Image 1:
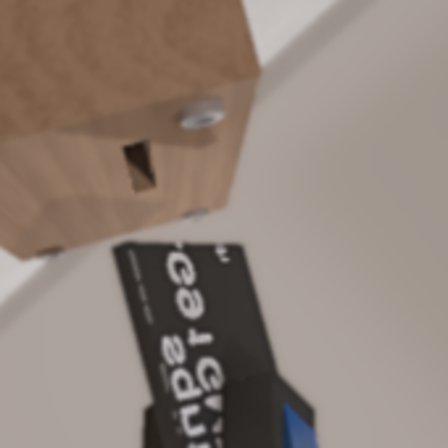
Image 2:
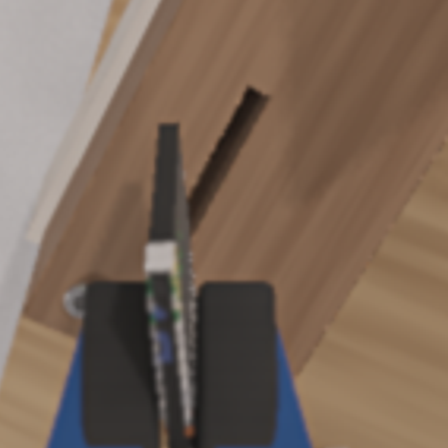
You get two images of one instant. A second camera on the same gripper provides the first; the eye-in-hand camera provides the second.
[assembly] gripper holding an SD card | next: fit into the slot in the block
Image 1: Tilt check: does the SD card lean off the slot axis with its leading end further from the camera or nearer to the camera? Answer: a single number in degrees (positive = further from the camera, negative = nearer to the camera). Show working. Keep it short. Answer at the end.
If it were straight, the SD card would be seen about 83° from end-on
It's seen about 80° from end-on
Its tail end leans 83 - 80 = 3° nearer to the camera, so its leading end points further from the camera
So: 3
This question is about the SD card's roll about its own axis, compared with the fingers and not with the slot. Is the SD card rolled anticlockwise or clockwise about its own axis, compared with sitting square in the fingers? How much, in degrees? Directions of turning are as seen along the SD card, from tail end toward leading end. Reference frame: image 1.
5° anticlockwise
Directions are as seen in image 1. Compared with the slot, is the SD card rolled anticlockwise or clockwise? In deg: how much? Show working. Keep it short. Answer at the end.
Across its leading end, its midline runs from x=175, y=247 to x=190, y=241
Matched to the slot, that would run from x=173, y=246 to x=192, y=241
So it's rolled about 32° anticlockwise
So: 32° anticlockwise
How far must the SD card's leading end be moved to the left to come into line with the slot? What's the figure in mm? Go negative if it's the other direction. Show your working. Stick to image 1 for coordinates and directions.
Leading end at x=182, y=244, slot at x=141, y=170
Gap along the axis ≈ 9.5 mm
Pushed straight in, it lands at x=159, y=159
Its miss has a component of 20.8 px to the right
Scale that way ≈ 9.18 px/mm
Offset = 20.8 / 9.18 = 2.3 mm
So: 2.3
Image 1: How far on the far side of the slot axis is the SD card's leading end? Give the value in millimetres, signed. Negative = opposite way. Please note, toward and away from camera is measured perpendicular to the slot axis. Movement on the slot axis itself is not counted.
-2.5
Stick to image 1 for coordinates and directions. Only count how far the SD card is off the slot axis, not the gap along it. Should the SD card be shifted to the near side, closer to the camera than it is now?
No
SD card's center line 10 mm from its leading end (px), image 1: x=207, y=333
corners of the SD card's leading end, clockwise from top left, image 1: x=109, y=246, x=126, y=239, x=243, y=242, x=228, y=248
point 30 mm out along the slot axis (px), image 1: x=212, y=432
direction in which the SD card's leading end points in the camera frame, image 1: [-0.27, -0.96, 0.06]
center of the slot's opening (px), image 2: x=207, y=186
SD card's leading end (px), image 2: x=179, y=230
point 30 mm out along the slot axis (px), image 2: x=216, y=308
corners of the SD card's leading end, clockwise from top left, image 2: x=158, y=123, x=179, y=121, x=199, y=329, x=179, y=330
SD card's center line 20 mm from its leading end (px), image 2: x=176, y=326
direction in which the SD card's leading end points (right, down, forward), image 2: [0.01, -0.42, 0.91]
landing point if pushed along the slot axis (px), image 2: x=179, y=197
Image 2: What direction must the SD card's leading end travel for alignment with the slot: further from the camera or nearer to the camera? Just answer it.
nearer
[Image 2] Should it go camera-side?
Yes.
